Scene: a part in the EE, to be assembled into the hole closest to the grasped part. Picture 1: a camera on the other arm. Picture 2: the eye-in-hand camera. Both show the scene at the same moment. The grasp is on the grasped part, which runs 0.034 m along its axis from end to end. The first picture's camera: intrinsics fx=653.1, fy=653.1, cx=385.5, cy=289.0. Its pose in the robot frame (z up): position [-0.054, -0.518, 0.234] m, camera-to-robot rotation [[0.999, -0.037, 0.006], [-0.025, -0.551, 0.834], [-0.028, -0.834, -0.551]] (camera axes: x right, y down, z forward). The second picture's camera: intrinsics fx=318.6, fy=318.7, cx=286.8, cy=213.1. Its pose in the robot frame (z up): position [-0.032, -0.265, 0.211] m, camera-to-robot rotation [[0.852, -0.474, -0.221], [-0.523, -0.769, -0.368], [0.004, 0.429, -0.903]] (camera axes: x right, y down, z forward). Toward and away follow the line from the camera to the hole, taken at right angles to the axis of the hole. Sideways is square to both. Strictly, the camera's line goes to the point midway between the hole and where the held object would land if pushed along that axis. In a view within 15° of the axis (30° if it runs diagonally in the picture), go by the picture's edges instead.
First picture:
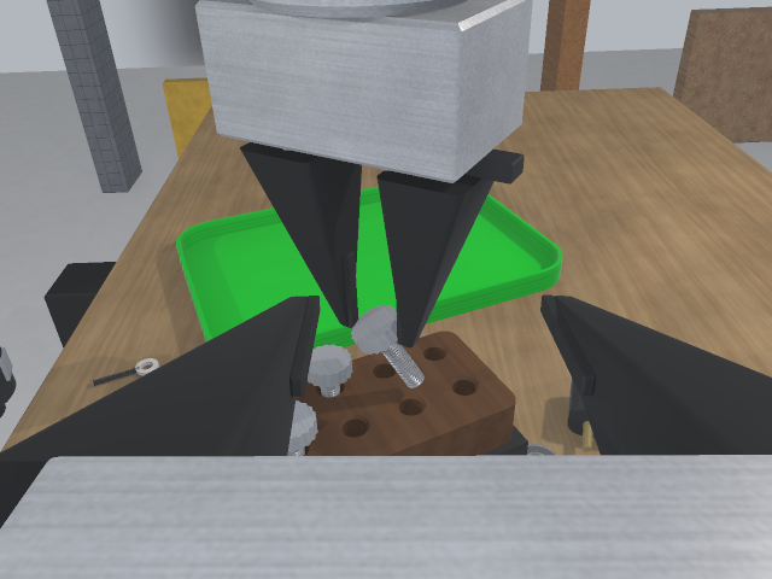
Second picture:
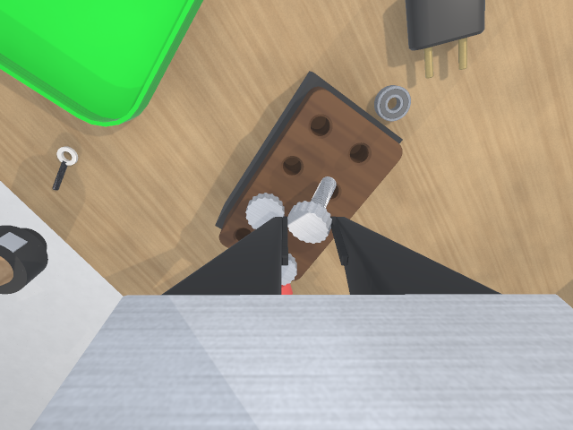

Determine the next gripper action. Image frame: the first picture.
Tilt the part's back end 28 deg right and 4 deg farther from the camera, pivoting on its leading end. Shift the part 1.8 mm left and 7.4 mm closer to the camera. Then push it straight in.
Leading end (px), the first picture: x=415, y=380
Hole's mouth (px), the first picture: x=411, y=405
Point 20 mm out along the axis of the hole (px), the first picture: x=410, y=365
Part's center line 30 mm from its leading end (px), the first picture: x=378, y=330
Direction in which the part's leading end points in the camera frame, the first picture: [0.49, 0.70, 0.53]
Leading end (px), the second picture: x=329, y=182
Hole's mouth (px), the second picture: x=330, y=192
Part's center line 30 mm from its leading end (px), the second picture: x=309, y=221
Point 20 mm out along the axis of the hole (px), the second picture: x=335, y=207
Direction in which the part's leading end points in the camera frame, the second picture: [0.37, -0.63, 0.68]
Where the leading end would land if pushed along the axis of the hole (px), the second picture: x=327, y=178
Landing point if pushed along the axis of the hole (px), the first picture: x=415, y=392
